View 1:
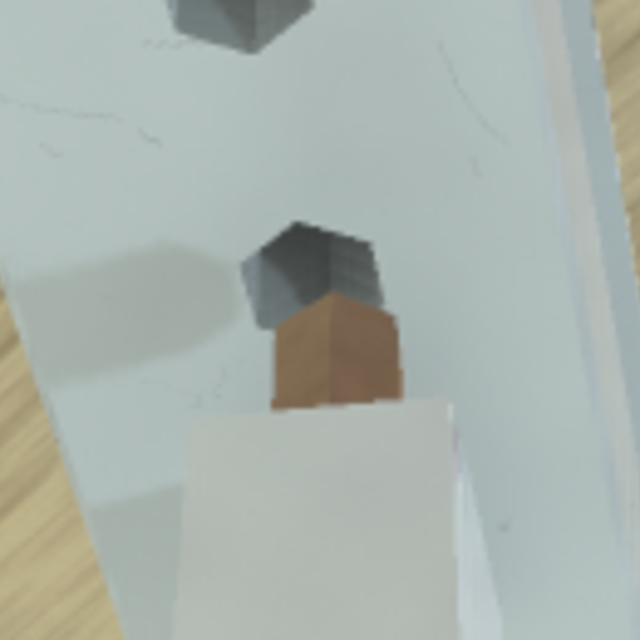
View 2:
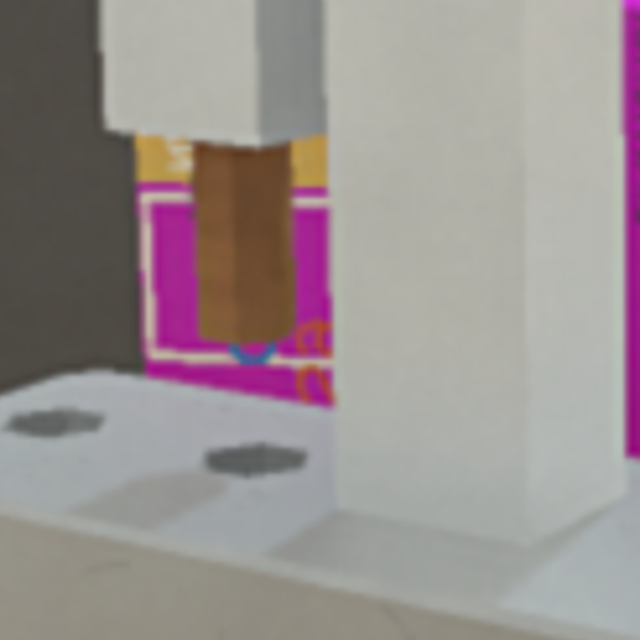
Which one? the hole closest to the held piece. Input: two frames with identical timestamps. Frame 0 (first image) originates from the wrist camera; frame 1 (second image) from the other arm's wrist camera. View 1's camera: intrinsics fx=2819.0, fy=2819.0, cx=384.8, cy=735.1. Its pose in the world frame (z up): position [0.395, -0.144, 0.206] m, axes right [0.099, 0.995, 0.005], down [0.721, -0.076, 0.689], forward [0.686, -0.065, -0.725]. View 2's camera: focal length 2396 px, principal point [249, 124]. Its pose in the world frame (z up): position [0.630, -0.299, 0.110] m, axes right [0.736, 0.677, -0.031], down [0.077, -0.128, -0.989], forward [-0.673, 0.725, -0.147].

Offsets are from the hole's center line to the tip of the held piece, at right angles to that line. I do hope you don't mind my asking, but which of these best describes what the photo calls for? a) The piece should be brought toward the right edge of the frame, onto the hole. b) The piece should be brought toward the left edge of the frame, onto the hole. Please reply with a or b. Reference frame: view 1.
b

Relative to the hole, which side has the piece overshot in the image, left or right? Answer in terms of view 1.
Right

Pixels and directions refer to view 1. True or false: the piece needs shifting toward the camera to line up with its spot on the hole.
False

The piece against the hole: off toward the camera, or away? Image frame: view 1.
toward the camera
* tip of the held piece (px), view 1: [339, 346]
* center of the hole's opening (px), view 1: [312, 285]
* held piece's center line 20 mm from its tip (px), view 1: [337, 554]
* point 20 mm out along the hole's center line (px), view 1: [308, 477]
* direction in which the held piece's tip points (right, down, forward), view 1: [-0.01, -0.69, 0.72]
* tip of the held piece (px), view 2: [248, 334]
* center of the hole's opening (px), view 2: [253, 460]
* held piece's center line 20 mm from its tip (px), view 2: [240, 95]
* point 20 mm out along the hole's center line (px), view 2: [246, 221]
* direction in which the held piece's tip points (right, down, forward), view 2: [0.03, 0.99, 0.15]
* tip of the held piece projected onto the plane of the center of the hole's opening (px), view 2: [251, 450]
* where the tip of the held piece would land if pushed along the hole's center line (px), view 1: [340, 255]

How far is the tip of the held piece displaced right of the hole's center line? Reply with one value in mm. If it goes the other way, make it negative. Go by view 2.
-0.1
